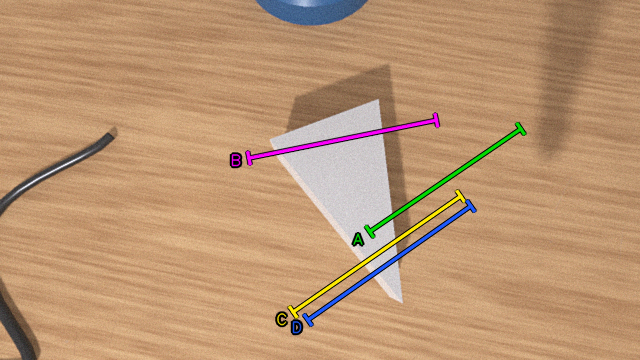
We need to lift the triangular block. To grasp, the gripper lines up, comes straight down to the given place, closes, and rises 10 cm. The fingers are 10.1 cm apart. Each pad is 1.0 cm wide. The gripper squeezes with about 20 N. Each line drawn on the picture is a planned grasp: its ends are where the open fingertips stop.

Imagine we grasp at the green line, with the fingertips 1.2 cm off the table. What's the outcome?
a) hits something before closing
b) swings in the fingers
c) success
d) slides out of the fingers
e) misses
a
